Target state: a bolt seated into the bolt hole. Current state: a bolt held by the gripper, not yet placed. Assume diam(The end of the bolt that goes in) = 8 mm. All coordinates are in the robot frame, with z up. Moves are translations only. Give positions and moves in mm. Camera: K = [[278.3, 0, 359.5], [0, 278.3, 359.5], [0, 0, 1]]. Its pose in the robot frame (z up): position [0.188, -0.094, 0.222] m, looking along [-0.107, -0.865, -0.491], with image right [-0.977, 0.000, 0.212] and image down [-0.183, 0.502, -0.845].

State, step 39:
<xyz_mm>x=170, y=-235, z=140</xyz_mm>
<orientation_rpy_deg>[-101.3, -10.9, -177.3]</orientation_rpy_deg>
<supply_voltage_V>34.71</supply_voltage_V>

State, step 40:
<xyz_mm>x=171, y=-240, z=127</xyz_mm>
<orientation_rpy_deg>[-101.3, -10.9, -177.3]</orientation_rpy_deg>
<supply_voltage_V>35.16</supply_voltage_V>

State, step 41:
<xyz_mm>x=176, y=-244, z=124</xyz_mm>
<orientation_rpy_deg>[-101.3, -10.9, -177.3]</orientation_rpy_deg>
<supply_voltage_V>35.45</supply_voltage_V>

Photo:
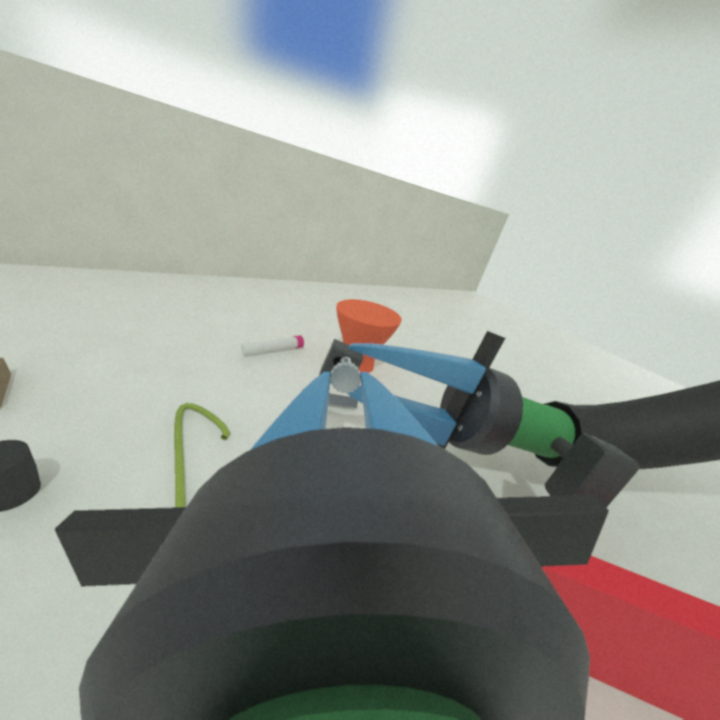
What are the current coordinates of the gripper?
x=176, y=-244, z=124

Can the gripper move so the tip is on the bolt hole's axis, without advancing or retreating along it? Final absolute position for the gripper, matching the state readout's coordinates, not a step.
x=181, y=-244, z=122
